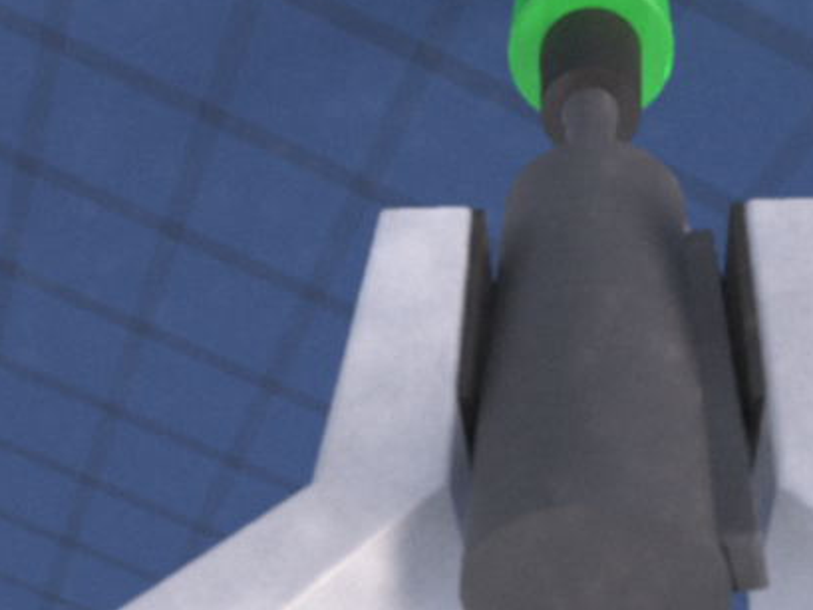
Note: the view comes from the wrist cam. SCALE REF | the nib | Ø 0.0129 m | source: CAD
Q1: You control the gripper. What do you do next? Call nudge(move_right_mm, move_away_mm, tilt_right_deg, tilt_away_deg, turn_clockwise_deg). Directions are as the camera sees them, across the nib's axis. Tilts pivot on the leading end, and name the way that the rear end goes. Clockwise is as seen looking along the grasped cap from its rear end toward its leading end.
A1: nudge(-0.3, -0.1, 0, 0, 0)
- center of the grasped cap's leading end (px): (593, 217)
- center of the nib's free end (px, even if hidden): (590, 158)
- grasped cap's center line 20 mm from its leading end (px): (593, 343)
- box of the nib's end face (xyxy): [572, 142, 608, 174]
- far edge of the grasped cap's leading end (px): (594, 290)
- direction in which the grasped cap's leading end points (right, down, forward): [0.10, -0.60, 0.80]
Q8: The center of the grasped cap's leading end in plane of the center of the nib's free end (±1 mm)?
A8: no
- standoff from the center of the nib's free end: 11.6 mm
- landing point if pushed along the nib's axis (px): (593, 159)
